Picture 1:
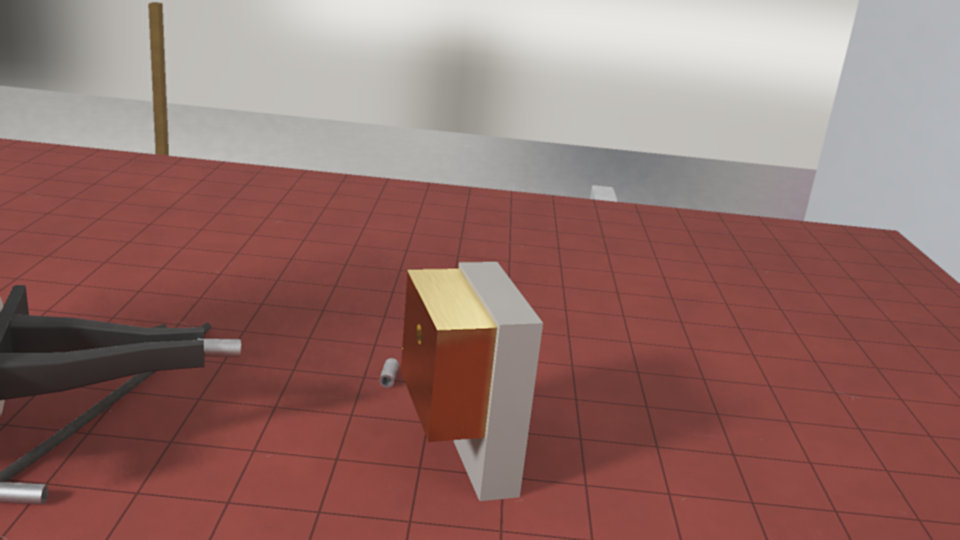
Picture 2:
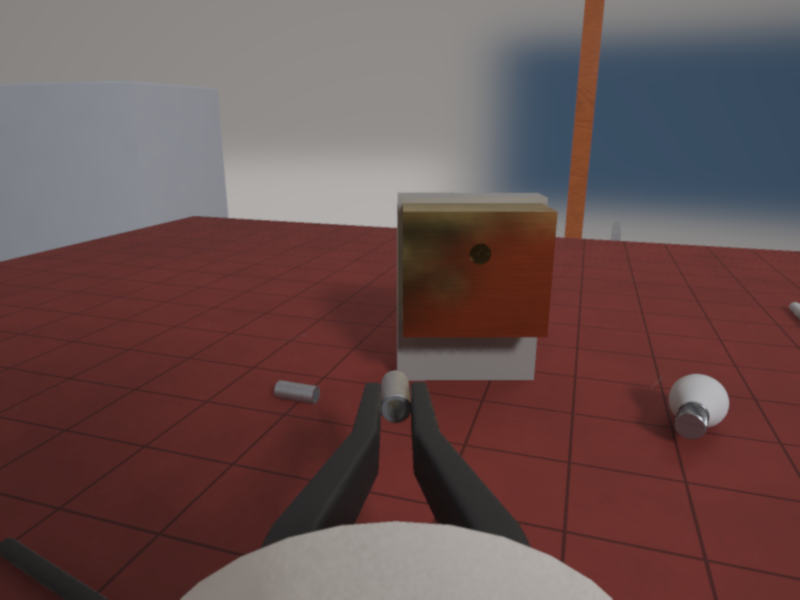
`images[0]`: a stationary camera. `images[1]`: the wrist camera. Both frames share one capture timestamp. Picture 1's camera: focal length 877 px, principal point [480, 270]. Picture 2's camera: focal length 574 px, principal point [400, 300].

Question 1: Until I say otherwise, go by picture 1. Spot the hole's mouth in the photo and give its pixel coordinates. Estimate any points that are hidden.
[419, 333]

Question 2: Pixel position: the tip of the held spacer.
[239, 348]

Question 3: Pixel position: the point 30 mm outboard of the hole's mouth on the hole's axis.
[355, 336]

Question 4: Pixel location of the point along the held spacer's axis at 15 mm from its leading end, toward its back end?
[207, 347]

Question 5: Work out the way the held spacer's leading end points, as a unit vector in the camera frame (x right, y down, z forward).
[0.94, 0.05, 0.33]

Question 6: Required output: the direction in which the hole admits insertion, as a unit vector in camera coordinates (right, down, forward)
[0.96, -0.02, 0.29]

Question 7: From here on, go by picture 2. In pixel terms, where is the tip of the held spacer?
[394, 383]

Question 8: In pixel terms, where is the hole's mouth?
[480, 254]

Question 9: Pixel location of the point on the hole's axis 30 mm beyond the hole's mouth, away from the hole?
[491, 271]

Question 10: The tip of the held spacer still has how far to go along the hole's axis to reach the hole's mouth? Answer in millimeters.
80 mm

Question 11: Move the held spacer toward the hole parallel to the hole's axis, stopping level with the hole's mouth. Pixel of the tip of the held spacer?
[395, 304]

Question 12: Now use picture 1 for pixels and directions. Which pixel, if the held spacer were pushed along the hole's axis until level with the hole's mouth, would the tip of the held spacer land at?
[401, 341]

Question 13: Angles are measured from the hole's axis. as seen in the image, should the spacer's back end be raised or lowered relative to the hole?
it should be lowered.

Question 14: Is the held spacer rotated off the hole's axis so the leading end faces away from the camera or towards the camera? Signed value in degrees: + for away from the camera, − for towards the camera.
3

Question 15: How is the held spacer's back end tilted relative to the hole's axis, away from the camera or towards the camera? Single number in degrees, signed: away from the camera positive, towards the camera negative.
-3

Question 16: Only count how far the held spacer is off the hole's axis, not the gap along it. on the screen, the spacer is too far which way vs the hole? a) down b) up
a

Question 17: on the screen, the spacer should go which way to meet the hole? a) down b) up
b

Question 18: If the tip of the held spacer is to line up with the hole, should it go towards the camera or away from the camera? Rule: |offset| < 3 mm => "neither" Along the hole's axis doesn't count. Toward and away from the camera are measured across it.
Towards

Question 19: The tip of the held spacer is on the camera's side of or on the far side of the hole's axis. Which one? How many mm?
Far side, 43 mm

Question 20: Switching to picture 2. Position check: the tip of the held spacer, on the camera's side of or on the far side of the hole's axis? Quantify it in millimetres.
Far side, 13 mm

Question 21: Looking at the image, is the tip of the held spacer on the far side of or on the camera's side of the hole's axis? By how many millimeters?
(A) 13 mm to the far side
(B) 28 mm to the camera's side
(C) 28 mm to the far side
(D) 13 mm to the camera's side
A
